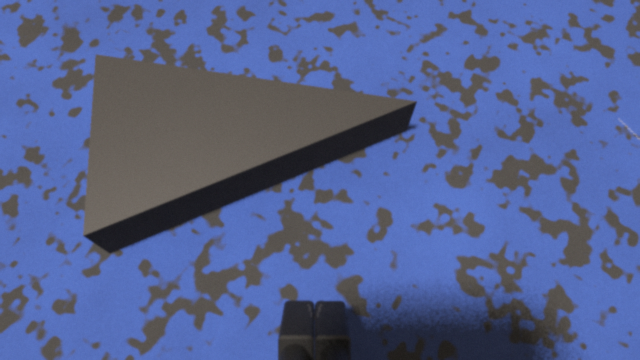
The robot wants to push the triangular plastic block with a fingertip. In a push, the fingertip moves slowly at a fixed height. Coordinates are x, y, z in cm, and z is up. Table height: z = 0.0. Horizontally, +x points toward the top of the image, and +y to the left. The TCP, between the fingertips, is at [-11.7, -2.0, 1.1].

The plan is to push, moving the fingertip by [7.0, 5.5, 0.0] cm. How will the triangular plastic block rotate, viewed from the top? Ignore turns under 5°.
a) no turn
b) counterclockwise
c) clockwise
c

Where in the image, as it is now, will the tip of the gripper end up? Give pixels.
[135, 108]

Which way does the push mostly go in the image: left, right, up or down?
up

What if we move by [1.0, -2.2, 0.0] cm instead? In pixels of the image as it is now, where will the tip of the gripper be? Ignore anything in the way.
[401, 310]
